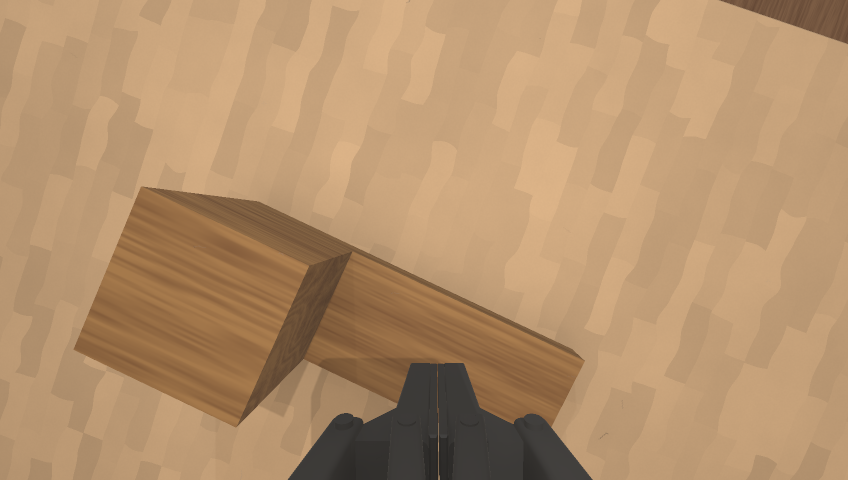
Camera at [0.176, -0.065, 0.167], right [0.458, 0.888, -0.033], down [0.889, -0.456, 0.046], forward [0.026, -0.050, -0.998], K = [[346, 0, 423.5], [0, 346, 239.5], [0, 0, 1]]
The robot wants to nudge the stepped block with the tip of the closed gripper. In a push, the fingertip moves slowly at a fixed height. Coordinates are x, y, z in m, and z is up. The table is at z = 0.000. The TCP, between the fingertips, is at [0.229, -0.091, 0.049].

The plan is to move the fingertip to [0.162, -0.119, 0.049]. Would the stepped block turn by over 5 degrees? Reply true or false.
true

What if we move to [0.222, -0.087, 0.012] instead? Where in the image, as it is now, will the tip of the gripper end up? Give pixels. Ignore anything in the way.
[438, 336]

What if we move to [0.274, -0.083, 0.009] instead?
[497, 429]

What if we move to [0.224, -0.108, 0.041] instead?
[391, 391]

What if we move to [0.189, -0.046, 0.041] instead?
[497, 233]

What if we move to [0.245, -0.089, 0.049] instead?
[463, 432]

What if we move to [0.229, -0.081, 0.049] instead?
[465, 381]

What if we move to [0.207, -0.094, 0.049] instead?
[400, 343]
